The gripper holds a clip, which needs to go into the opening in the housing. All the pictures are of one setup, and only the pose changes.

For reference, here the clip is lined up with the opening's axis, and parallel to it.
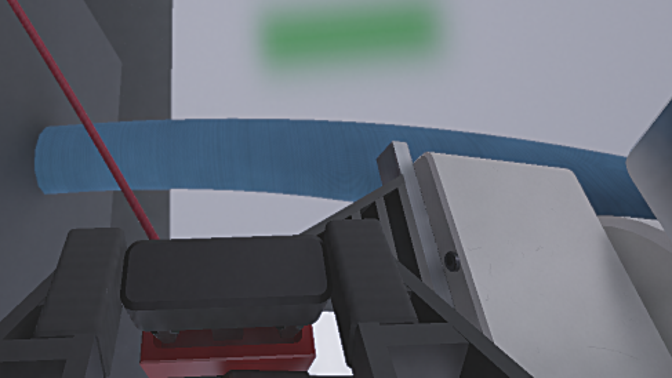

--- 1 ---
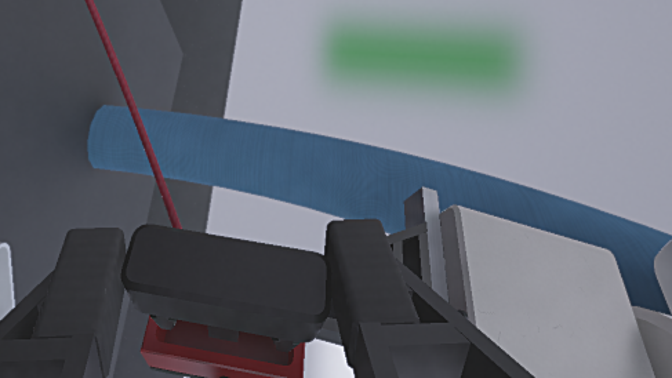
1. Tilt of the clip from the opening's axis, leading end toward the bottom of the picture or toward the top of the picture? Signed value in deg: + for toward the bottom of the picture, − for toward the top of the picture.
0

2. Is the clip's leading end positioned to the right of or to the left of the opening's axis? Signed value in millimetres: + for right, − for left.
+0.3

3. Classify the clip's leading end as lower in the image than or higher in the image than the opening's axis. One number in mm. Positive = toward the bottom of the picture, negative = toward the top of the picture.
+0.2

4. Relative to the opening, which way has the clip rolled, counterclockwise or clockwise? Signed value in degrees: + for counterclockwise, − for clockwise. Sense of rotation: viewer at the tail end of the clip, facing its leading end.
0
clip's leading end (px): [226, 318]
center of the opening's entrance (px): [225, 331]
